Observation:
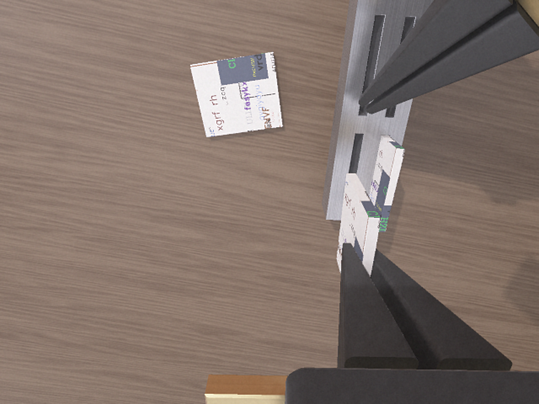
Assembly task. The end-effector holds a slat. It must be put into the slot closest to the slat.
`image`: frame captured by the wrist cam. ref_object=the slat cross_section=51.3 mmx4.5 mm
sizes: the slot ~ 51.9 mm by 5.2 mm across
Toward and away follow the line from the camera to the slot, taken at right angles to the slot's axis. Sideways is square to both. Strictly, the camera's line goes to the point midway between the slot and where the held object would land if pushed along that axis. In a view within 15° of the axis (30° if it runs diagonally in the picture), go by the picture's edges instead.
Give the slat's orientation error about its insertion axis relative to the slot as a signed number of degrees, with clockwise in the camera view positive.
-3°
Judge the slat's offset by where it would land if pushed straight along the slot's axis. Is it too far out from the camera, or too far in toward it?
Too far out from the camera, 1 mm.
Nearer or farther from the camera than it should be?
farther
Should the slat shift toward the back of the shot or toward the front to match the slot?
Toward the front
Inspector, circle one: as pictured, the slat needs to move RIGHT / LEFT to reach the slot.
Right
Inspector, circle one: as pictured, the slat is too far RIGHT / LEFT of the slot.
Left
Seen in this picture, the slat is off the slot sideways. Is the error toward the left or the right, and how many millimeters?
Toward the left, 14 mm
